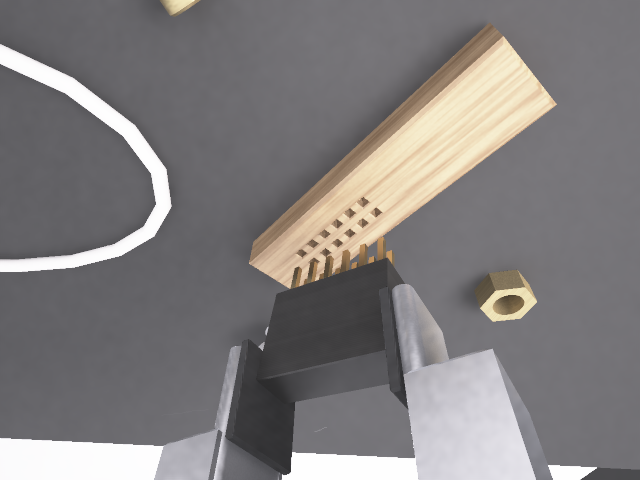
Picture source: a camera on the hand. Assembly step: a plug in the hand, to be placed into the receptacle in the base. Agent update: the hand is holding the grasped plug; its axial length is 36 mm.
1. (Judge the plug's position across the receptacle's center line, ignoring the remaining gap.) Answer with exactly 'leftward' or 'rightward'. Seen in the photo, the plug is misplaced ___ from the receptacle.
rightward
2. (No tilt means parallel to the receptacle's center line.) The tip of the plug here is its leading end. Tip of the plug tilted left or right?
Right
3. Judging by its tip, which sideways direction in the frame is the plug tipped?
Right
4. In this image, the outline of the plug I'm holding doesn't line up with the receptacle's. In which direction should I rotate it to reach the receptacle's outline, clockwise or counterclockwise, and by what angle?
Counterclockwise, 17°.
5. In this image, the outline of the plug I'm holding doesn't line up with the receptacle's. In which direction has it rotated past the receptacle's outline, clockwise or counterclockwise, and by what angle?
Clockwise, 17°.
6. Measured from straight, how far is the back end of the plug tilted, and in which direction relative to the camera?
2°, away from the camera
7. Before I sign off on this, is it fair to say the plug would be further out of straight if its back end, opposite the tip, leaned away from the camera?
Yes
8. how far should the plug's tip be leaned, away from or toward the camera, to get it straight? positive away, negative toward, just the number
+2°
